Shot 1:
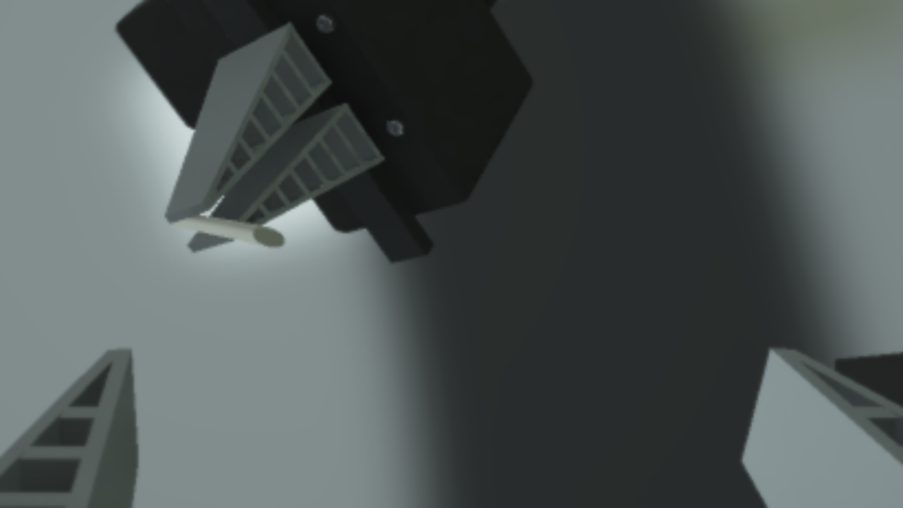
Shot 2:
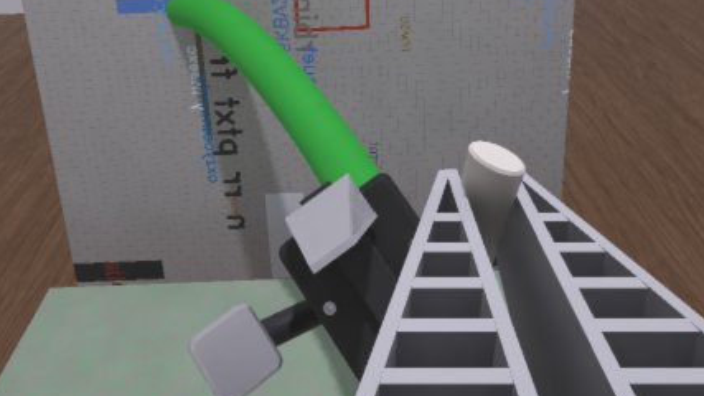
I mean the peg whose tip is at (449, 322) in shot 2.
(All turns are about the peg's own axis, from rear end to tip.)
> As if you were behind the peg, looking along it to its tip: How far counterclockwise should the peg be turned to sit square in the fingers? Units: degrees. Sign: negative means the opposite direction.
32

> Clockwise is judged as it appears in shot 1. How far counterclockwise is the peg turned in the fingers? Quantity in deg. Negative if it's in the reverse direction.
32

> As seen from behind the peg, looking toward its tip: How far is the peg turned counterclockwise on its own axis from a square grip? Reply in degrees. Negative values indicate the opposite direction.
-32
